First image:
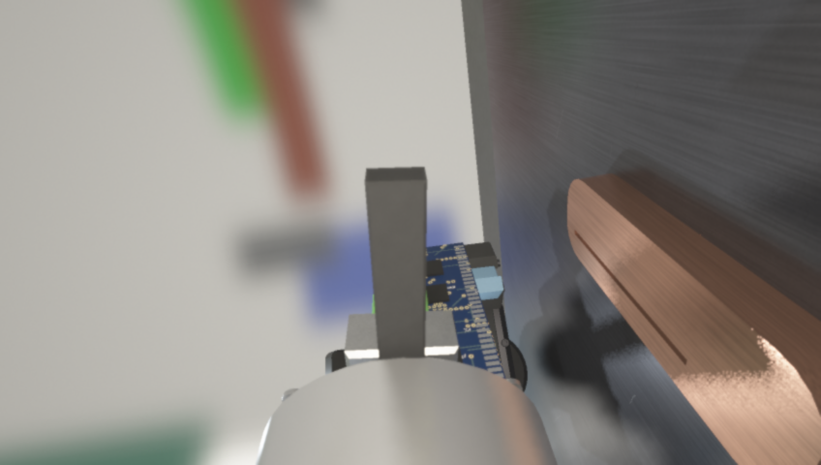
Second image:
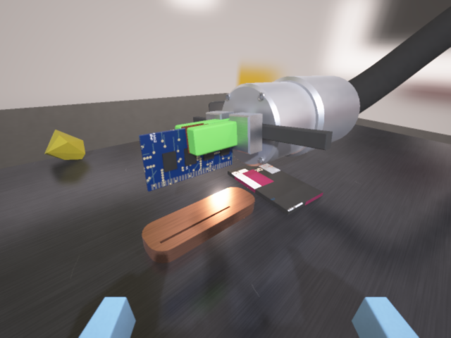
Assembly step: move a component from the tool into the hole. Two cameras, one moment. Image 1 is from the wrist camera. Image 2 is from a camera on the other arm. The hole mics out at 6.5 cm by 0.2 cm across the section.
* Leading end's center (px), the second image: (195, 176)
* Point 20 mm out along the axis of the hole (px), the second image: (199, 201)
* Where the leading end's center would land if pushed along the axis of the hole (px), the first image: (612, 276)
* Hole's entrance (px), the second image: (199, 222)
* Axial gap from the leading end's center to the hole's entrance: 4.3 cm
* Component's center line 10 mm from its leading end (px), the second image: (194, 162)
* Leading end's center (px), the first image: (480, 298)
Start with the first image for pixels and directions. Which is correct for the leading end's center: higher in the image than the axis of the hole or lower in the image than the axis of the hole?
Higher
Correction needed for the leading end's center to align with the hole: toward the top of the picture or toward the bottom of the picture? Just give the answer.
Down
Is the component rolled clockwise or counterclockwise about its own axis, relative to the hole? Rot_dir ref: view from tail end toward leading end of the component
Clockwise
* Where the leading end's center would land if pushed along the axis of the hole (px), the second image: (196, 224)
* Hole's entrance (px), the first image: (617, 282)
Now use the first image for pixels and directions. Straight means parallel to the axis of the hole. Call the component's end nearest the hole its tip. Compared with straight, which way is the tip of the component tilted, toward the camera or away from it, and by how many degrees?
Away from the camera, 2°
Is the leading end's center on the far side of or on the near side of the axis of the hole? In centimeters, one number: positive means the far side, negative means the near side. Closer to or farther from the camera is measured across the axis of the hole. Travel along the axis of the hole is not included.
0.2
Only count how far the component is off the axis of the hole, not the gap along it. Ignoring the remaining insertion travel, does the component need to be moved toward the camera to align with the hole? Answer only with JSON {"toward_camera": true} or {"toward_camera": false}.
{"toward_camera": true}
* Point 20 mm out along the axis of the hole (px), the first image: (553, 292)
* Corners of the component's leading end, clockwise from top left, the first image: (463, 243), (505, 377), (505, 381), (463, 247)
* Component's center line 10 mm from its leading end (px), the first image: (449, 302)
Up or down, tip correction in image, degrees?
Up 2°
